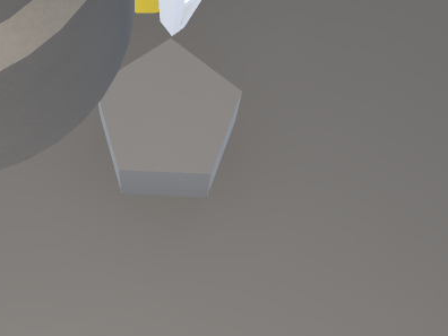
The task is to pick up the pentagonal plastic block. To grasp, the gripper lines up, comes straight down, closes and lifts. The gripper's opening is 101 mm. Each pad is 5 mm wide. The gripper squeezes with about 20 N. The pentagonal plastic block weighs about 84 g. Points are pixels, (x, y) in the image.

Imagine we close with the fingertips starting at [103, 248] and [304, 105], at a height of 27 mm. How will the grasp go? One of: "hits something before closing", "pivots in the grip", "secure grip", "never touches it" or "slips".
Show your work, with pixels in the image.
Way in: clear.
The fingers overlap it by 15 mm from their tips.
They meet a corner or a slope.
That's too steep for friction to hold.
Answer: slips
